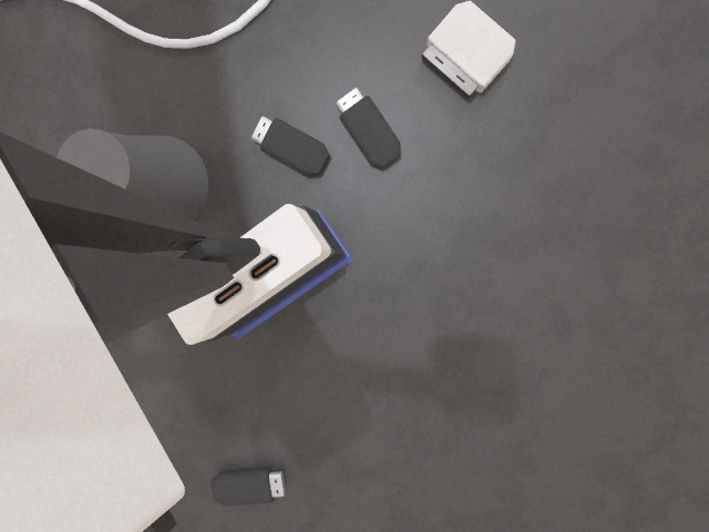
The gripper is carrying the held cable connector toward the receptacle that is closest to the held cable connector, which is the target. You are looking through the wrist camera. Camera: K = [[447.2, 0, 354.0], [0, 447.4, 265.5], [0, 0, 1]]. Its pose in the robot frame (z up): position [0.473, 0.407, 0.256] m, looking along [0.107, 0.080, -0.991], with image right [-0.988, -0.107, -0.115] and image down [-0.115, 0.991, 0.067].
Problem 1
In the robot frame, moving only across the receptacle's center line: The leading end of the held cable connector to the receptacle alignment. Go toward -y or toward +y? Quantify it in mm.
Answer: 4.4 mm +y

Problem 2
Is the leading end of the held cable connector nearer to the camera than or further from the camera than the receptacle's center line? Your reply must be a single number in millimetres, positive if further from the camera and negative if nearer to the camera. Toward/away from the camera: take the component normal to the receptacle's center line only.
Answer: 4.6

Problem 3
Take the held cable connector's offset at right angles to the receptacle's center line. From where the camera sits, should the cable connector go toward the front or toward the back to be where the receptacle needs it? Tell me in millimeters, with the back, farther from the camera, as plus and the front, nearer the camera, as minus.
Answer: -4.6 mm

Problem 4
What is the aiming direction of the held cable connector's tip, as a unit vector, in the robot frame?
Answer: [-0.15, 0.02, -0.99]

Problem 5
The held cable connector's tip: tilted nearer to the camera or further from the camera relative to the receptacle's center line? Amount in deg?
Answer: 6 degrees nearer

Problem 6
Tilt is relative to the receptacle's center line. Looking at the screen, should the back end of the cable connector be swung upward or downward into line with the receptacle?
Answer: upward

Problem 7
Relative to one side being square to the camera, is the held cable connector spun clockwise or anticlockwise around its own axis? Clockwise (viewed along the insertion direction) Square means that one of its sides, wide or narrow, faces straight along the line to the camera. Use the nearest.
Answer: anticlockwise

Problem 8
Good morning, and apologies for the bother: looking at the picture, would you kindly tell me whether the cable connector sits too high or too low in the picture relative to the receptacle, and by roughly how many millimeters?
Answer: Too high, by 4.9 mm

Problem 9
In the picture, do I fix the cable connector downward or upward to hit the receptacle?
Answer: Fix it downward in the picture.

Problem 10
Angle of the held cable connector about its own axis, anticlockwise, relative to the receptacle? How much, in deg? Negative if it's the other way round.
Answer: 0

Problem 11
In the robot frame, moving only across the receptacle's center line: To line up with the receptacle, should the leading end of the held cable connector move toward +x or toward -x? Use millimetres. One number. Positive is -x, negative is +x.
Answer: 5.0

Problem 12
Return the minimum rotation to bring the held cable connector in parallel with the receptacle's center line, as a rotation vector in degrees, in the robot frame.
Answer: [3, -5, 0]
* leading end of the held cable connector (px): [249, 256]
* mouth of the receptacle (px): [264, 267]
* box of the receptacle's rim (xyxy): [250, 255, 278, 278]
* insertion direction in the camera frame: [0.16, 0.00, 0.99]
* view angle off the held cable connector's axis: 28 degrees
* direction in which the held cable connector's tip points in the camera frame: [0.26, -0.03, 0.97]
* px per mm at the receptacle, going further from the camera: 2.0
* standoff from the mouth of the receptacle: 6.7 mm
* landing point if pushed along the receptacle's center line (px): [255, 256]
